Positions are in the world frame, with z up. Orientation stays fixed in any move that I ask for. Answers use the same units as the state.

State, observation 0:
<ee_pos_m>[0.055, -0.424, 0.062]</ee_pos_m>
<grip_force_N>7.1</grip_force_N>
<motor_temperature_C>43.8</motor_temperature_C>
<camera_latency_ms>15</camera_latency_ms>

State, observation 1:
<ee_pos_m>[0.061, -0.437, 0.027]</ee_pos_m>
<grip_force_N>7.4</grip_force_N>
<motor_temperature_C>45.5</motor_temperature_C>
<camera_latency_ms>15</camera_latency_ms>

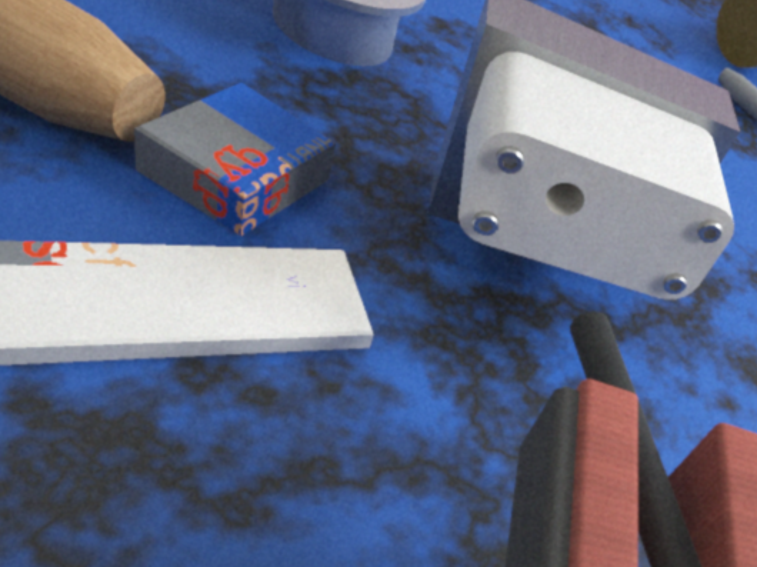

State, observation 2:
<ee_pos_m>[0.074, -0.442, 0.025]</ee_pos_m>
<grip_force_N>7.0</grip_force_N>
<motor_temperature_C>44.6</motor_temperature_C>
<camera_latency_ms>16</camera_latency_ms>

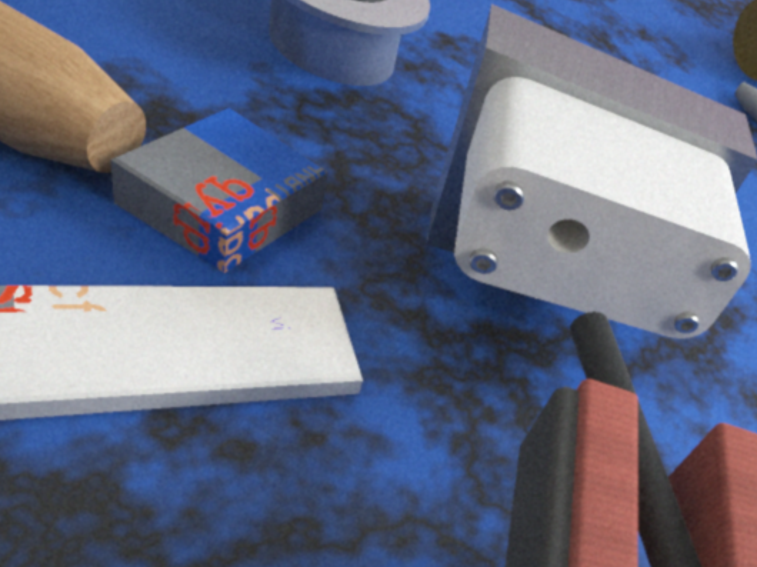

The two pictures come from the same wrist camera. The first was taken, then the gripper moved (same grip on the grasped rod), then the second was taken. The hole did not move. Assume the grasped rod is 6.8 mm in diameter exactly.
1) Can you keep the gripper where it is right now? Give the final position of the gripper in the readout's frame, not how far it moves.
[0.074, -0.442, 0.025]
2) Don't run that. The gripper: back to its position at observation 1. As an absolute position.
[0.061, -0.437, 0.027]
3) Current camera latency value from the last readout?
16 ms
